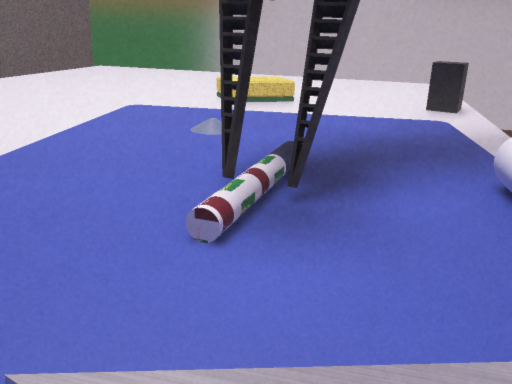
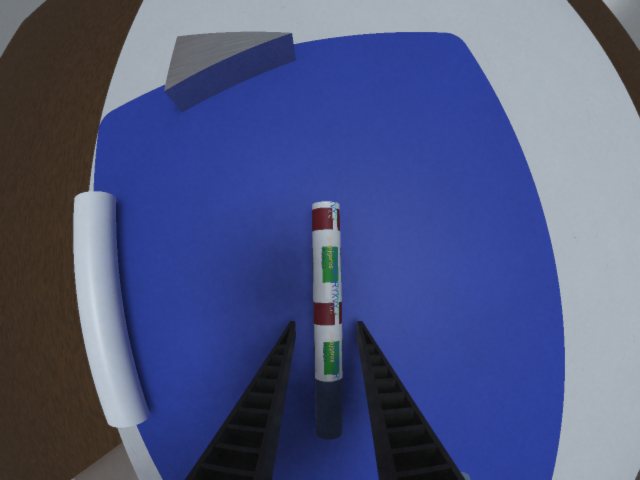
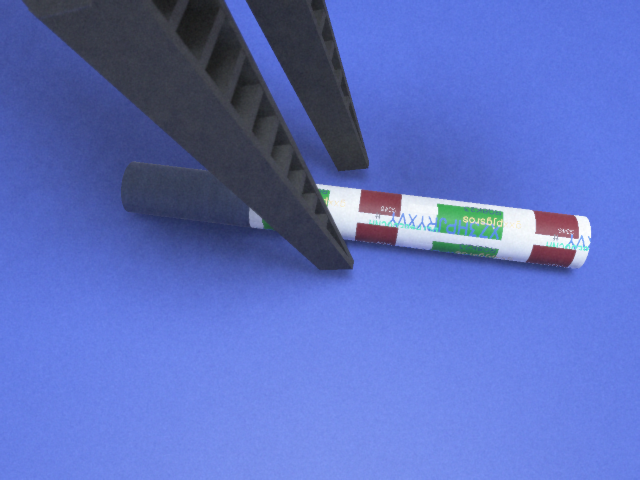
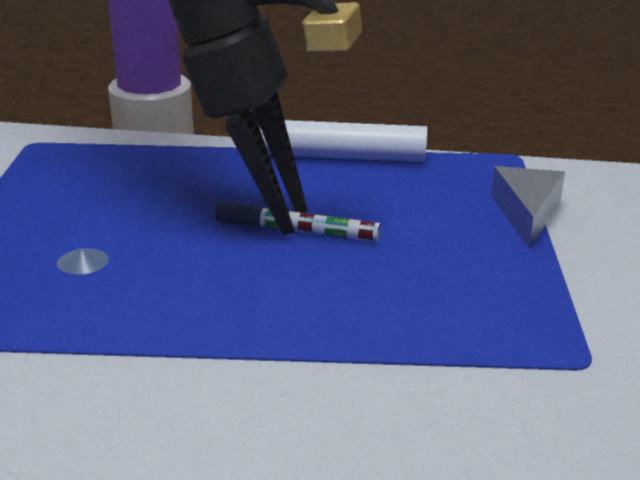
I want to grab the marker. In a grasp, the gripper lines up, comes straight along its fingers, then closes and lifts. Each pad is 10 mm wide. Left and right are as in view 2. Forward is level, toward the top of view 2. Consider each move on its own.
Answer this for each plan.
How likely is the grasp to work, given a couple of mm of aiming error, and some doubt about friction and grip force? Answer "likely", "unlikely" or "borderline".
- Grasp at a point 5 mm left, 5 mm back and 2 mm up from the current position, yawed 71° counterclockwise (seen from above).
unlikely
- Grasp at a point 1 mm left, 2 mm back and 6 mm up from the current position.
borderline
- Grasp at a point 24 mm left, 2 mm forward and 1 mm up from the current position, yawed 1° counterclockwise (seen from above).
unlikely
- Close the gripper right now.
likely
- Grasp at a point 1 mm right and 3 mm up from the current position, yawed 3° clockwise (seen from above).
likely
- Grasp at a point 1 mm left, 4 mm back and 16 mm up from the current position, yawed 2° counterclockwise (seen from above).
unlikely
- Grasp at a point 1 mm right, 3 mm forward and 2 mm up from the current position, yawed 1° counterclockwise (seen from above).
likely
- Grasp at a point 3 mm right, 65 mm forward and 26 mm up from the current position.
unlikely
